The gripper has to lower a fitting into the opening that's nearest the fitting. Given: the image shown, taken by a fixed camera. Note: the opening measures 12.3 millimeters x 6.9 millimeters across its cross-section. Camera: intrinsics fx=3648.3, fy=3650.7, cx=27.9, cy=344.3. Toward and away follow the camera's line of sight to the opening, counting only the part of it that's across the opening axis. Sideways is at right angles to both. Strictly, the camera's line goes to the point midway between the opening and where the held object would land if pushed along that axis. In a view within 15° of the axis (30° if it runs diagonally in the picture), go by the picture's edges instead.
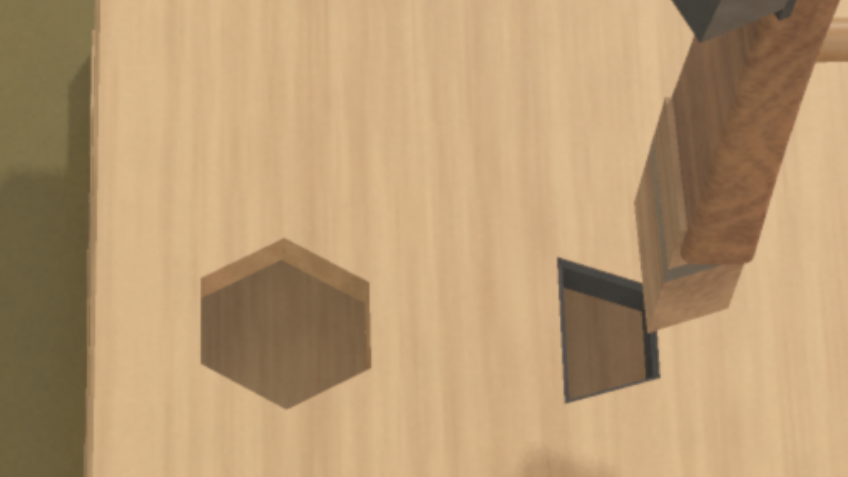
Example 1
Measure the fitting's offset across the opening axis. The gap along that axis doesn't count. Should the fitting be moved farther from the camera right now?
Yes
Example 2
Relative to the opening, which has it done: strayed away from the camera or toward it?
toward
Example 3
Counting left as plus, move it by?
3.9 mm
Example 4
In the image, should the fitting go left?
Yes
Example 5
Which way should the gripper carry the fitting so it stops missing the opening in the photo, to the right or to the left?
It should carry it to the left.
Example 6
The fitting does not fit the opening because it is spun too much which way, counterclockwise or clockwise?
counterclockwise
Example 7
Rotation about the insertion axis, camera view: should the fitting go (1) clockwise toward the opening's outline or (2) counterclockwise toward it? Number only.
1
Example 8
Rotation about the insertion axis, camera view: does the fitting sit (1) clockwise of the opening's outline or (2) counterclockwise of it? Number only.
2
